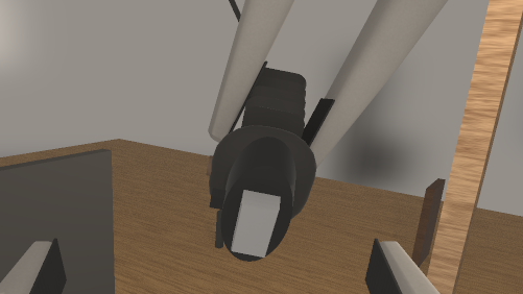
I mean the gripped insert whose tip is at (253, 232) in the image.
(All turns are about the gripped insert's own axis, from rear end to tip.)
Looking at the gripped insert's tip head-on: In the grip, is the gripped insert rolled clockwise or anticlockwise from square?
Anticlockwise
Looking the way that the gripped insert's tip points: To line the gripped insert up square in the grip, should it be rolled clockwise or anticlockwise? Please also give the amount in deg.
Anticlockwise, 19°
